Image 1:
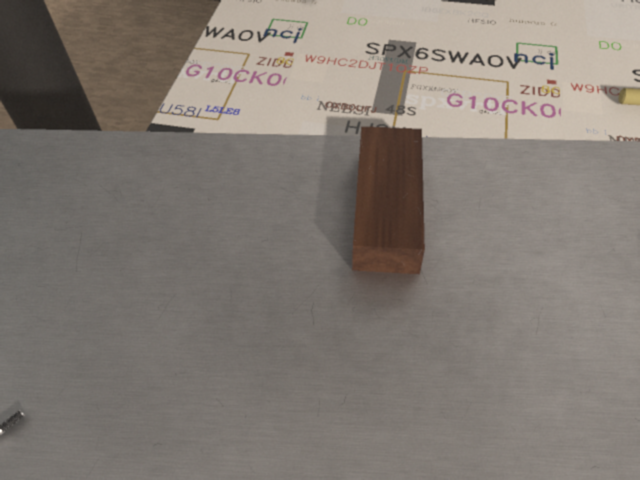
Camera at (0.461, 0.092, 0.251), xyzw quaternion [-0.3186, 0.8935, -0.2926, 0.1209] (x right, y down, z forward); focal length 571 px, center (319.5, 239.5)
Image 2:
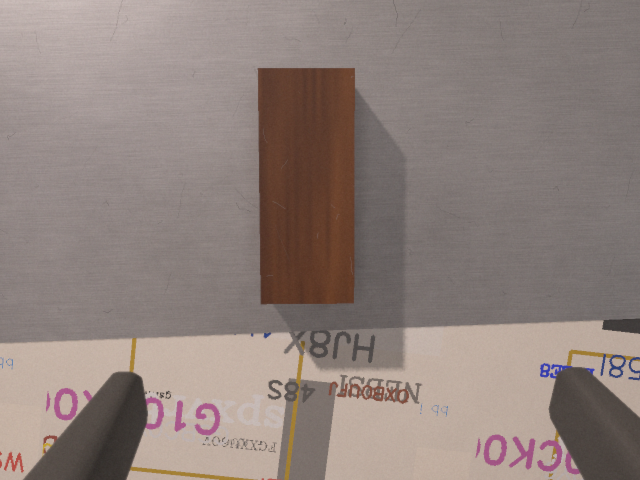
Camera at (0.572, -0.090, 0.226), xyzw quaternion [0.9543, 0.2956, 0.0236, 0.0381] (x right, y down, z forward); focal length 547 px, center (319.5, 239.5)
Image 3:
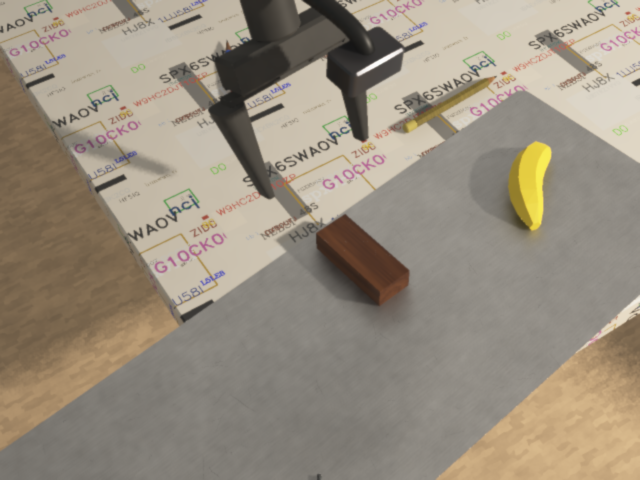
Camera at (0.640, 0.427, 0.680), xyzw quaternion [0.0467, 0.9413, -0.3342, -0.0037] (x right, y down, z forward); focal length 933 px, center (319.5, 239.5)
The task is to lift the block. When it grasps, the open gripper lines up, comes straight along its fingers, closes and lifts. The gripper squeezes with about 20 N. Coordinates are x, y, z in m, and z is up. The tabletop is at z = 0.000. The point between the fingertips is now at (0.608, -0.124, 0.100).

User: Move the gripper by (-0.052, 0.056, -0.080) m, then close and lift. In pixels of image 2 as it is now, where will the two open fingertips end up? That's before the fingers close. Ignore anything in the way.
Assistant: (173, 116) and (435, 116)

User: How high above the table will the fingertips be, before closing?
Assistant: 0.020 m

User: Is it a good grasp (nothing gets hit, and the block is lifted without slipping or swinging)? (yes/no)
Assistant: yes
